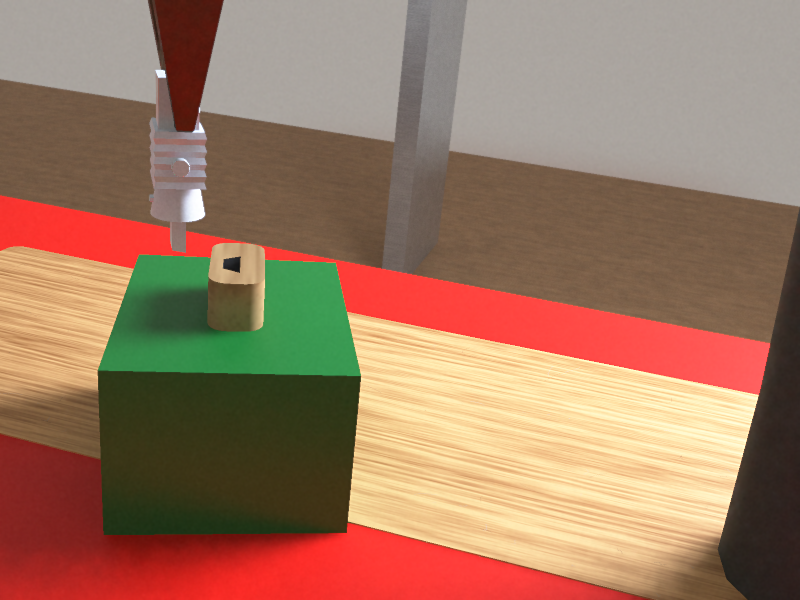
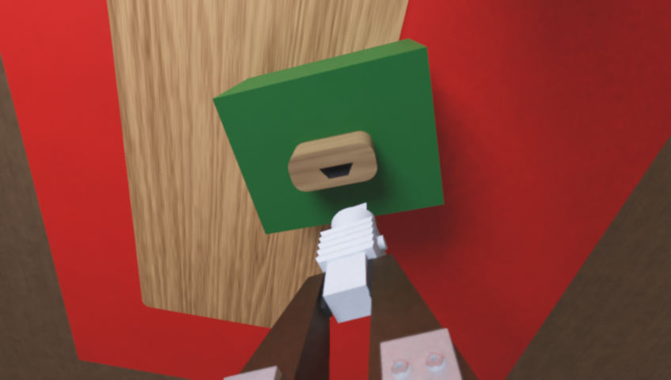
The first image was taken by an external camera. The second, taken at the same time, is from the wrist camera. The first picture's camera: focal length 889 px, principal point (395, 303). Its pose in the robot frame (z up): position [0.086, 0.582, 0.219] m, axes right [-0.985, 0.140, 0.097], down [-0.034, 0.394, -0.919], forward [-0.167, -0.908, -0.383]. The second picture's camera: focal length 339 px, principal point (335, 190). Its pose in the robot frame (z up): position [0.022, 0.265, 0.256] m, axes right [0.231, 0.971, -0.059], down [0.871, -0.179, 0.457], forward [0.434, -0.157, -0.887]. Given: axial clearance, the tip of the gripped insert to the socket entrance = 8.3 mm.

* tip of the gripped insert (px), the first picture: (177, 246)
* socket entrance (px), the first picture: (231, 264)
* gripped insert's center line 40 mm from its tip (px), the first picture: (177, 145)
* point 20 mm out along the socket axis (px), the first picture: (233, 216)
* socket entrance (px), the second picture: (337, 171)
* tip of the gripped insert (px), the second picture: (353, 210)
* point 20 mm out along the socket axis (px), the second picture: (335, 188)
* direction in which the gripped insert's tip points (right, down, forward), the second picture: [0.06, -0.46, 0.88]
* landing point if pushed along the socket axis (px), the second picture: (354, 203)
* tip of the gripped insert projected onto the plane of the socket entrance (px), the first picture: (177, 266)
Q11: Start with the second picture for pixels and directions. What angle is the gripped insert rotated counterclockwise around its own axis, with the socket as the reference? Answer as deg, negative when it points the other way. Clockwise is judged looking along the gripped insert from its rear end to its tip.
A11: 9
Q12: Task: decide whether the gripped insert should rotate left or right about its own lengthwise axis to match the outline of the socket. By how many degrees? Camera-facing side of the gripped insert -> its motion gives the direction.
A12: right, 9°
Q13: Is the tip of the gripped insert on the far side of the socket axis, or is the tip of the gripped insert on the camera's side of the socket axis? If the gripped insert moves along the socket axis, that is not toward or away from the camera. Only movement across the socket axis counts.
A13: far side
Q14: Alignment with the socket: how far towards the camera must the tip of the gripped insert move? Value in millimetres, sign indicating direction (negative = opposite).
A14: 19
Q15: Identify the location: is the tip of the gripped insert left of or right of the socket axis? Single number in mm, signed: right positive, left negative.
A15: 10
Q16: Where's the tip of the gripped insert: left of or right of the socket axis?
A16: right
